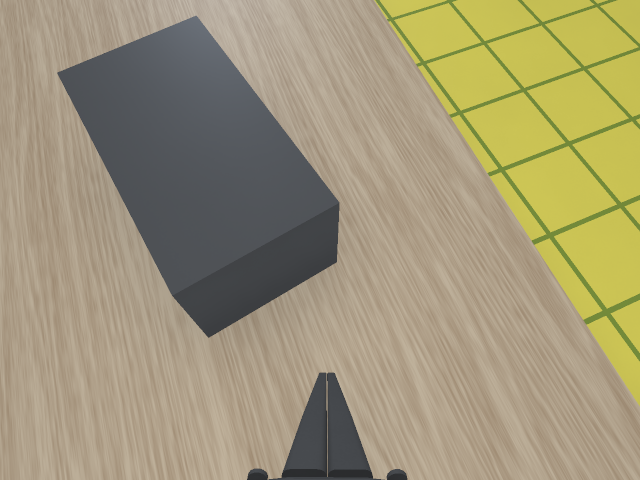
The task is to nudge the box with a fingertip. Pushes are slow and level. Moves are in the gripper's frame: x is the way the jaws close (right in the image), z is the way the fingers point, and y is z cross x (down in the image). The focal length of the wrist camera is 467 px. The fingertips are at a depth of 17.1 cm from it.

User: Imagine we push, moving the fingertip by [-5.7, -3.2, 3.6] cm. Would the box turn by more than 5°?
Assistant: Yes.
